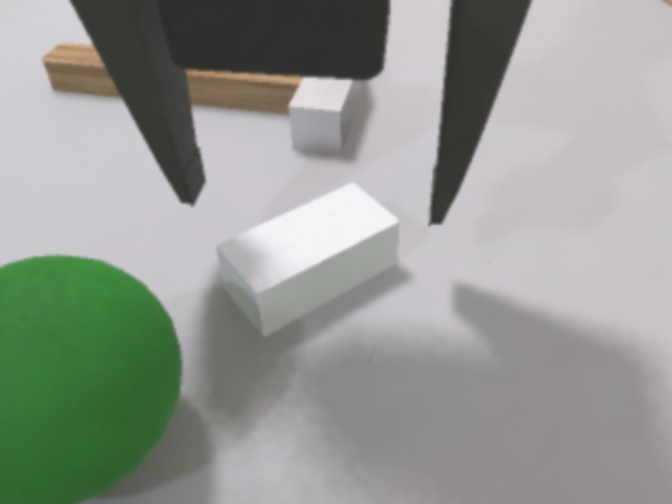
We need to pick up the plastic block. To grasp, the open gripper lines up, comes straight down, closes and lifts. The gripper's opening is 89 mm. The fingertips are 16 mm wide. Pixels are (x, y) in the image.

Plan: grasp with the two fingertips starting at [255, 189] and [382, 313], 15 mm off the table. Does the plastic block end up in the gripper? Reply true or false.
true
